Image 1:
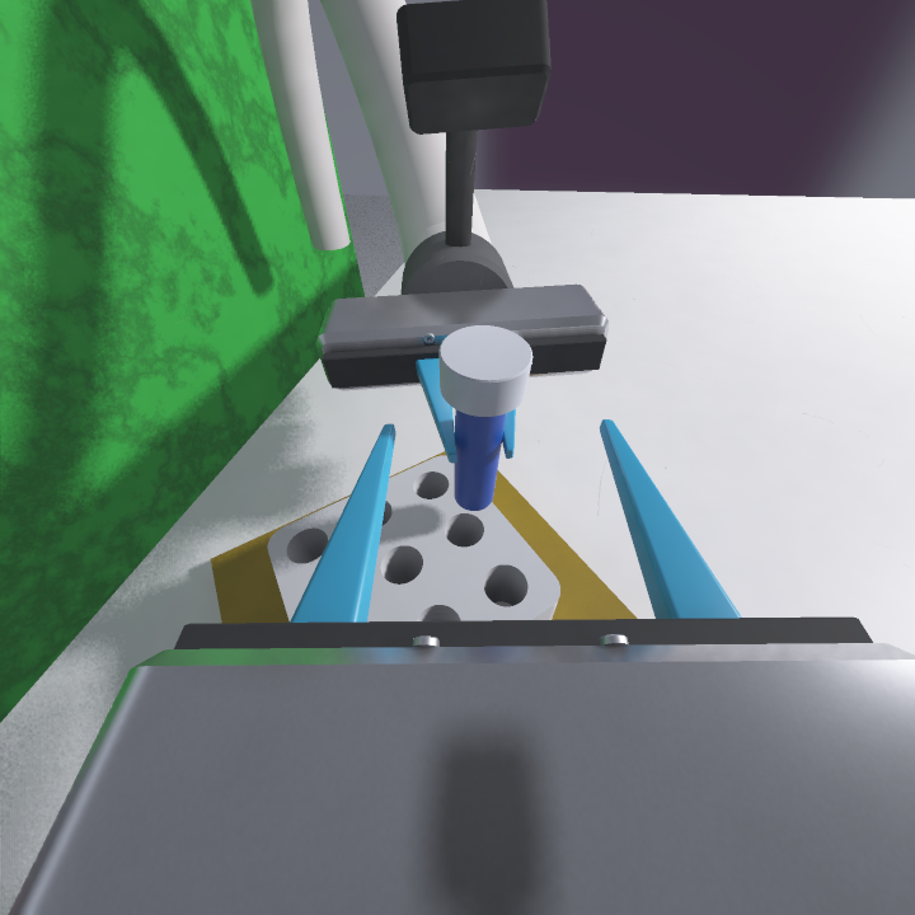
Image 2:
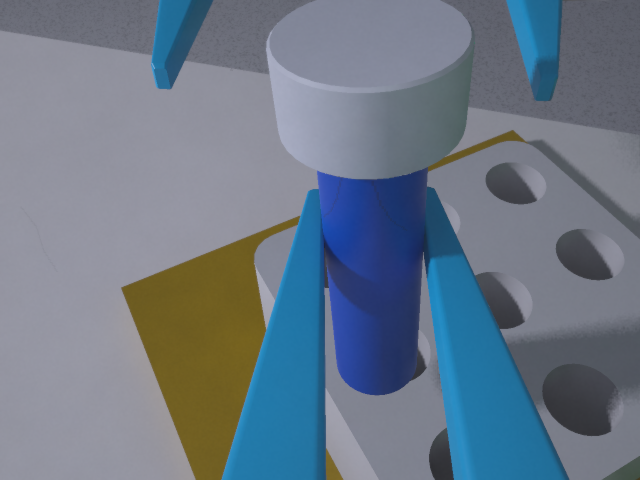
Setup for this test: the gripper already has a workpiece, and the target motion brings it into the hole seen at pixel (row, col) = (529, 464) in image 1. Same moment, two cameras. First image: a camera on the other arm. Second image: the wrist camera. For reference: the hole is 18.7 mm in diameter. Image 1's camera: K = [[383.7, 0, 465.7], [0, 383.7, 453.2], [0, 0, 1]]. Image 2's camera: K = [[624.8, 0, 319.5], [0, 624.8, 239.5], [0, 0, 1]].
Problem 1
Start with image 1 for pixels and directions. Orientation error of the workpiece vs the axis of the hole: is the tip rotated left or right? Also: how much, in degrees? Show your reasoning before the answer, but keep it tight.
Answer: Tip at (473, 494)
50 mm back along its center line: (480, 419)
If it were straight, that would be at (472, 411)
The difference has a component of 7.4 px right
At about 2.69 px/mm, that's 7.4 / 2.69 = 2.8 mm
Its upper end leans asin(2.8 / 50) = 3° that way, so its tip points left
Answer: Left, 3 degrees

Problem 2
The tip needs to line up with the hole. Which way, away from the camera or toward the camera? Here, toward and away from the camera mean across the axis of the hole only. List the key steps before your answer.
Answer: Image 1: tip at (473, 494), hole at (464, 529)
Image 2: tip at (376, 360), hole at (393, 350)
Let g be the gap along the axis, d the offset away from image 1's camera, and s the offset to the right in image 1
s ≈ 4.9 mm
In image 1 it looks 16.0 mm out along the axis: 0.54 g + 0.84 d - 0.02 s = 16.0
In image 2 it looks -2.7 mm out along the axis: 0.5 g - 0.86 d - 0.11 s = -2.7
Solving: g = 13.6 mm, d = 10.4 mm
Answer: Toward

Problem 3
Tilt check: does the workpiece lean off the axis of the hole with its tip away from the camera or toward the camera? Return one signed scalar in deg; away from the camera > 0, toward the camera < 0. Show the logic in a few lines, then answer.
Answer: If it were straight, the workpiece would be seen about 38° from end-on
It's seen about 33° from end-on
Its upper end leans 38 - 33 = 5° toward the camera, so its tip points away from the camera
Answer: 5

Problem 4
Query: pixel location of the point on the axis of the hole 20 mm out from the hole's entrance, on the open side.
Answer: (463, 504)

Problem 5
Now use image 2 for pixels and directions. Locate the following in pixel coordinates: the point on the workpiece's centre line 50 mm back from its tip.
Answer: (372, 195)

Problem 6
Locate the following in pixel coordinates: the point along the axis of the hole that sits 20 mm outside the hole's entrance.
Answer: (399, 306)

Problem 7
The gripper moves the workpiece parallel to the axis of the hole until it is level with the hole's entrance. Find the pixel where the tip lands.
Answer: (374, 387)

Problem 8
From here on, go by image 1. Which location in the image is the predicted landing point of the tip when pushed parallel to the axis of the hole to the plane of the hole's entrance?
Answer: (474, 511)

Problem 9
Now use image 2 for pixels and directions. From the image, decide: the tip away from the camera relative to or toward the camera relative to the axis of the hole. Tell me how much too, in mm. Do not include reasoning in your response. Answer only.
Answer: Toward, 10.9 mm

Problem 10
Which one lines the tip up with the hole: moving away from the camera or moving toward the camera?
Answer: Away
